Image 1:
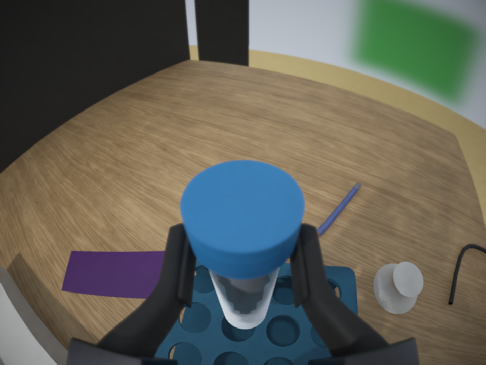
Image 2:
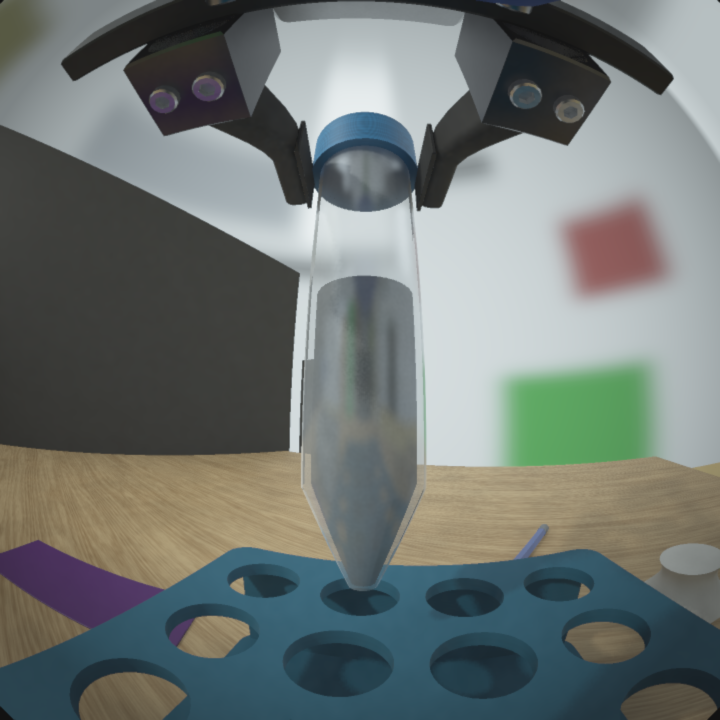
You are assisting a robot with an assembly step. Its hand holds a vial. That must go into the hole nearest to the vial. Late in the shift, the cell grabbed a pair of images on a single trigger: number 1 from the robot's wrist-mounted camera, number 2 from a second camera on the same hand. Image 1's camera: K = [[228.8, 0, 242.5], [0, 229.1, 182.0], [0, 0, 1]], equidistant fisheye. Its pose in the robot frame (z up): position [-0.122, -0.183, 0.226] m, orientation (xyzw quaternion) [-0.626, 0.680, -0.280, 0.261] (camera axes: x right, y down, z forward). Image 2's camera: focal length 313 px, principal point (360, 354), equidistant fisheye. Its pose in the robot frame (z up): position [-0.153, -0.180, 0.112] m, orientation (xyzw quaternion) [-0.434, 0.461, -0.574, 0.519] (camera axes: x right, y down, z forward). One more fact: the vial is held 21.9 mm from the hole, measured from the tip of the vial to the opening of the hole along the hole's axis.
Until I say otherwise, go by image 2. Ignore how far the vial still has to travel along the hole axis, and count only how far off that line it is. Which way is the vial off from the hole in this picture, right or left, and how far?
Right, 5.1 mm
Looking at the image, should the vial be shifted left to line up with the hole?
Yes
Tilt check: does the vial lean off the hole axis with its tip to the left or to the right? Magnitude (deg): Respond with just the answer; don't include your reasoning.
right, 1°
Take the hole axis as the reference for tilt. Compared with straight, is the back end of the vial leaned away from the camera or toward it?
Away from the camera
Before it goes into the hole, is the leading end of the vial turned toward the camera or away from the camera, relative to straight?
toward
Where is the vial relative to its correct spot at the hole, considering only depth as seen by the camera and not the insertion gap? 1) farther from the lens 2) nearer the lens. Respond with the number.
1
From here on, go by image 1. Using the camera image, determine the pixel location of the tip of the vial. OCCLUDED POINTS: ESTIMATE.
(245, 317)
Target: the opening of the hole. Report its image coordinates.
(238, 325)
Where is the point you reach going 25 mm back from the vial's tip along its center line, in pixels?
(245, 306)
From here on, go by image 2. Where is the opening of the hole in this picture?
(338, 660)
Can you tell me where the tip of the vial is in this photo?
(363, 584)
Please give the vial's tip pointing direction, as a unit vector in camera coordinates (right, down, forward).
[-0.01, 0.97, -0.24]
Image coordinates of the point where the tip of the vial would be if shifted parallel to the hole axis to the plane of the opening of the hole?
(360, 655)
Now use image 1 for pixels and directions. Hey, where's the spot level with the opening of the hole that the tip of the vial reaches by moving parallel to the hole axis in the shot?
(245, 323)
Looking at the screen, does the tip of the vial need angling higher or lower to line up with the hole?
Higher
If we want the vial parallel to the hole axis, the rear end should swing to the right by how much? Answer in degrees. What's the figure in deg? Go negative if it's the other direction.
1
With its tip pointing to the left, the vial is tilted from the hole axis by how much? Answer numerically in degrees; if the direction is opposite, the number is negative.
-1
